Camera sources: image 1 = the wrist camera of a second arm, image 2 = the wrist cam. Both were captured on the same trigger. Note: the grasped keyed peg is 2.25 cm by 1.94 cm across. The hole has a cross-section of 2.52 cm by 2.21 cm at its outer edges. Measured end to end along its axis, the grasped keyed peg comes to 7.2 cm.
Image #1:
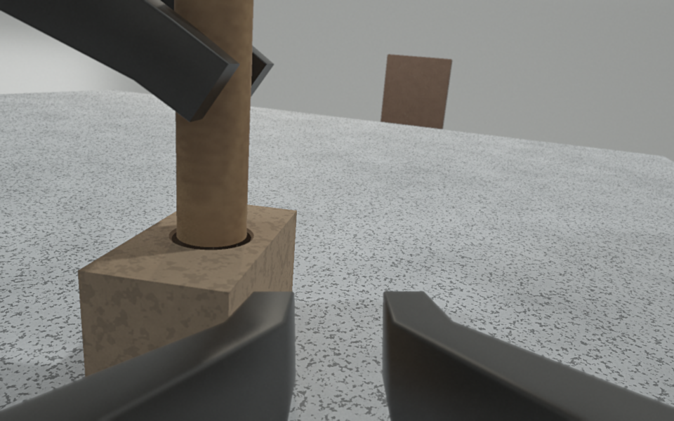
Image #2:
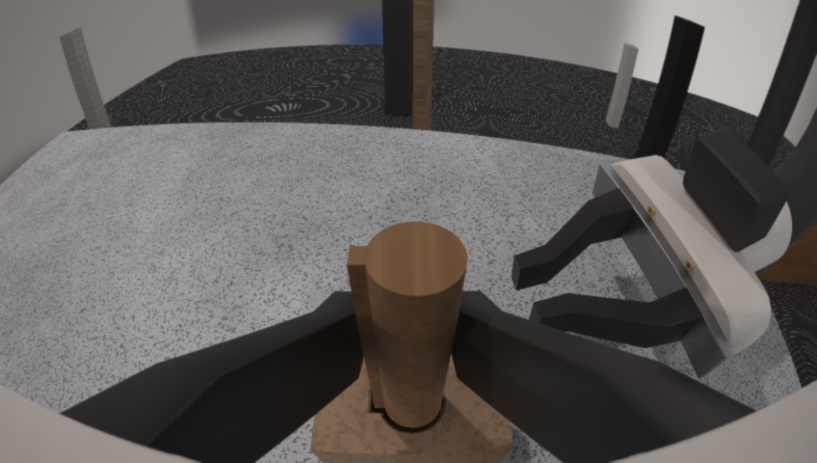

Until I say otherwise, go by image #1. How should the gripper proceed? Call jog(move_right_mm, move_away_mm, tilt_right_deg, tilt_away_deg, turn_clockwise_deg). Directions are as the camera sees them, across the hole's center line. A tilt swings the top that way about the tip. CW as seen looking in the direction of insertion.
jog(0.0, 0.3, 0, 0, 0)
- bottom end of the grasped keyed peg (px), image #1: x=212, y=234
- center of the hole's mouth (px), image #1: x=212, y=234
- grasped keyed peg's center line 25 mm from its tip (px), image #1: x=213, y=148
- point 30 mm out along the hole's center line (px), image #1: x=213, y=130
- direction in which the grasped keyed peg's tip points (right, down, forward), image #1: [-0.08, 0.96, 0.28]
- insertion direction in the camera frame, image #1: [-0.08, 0.96, 0.28]
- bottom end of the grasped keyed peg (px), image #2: x=412, y=401
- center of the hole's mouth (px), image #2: x=411, y=401
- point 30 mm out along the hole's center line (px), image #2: x=412, y=362
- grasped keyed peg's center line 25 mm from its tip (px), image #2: x=413, y=369
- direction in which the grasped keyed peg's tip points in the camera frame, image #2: [0.00, 0.74, 0.67]
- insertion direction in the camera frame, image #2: [0.00, 0.74, 0.67]
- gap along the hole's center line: 0.2 mm
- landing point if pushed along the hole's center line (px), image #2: x=412, y=401
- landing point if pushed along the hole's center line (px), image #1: x=212, y=235
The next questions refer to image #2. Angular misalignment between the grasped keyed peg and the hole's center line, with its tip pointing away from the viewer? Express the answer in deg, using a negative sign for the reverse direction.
0
